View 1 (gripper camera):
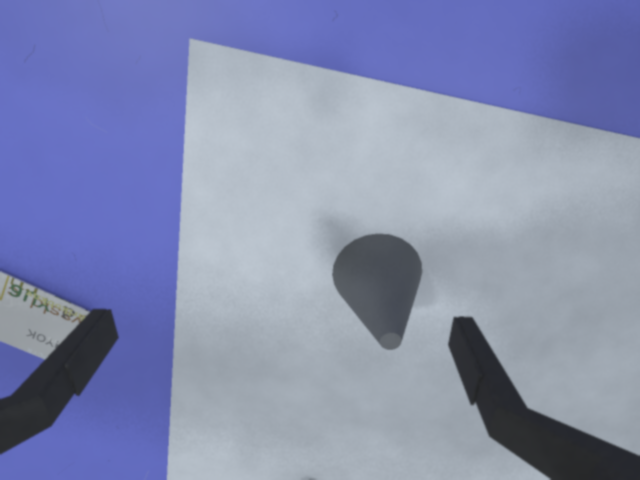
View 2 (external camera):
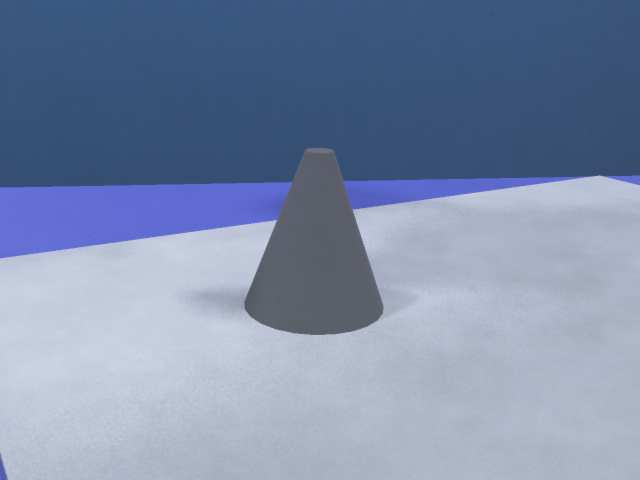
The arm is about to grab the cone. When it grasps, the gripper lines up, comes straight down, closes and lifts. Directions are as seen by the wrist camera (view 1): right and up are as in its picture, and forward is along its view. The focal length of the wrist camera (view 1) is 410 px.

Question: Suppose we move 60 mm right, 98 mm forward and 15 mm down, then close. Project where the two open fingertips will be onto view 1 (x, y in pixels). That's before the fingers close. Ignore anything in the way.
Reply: (337, 313) and (509, 316)

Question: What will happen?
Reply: It's held firmly, and lifts cleanly.

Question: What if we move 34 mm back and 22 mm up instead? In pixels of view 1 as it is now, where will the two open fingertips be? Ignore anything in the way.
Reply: (17, 236) and (513, 246)

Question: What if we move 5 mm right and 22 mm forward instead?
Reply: (169, 308) and (444, 314)

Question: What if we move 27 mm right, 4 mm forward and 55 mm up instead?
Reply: (225, 110) and (549, 115)

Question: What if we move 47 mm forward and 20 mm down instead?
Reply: (179, 352) and (409, 358)

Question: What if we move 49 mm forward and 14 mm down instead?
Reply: (181, 334) and (407, 339)

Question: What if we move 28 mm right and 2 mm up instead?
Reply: (228, 315) and (564, 322)

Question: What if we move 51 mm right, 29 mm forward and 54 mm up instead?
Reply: (318, 137) and (580, 142)

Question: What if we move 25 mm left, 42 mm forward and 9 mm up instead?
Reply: (104, 274) and (341, 279)
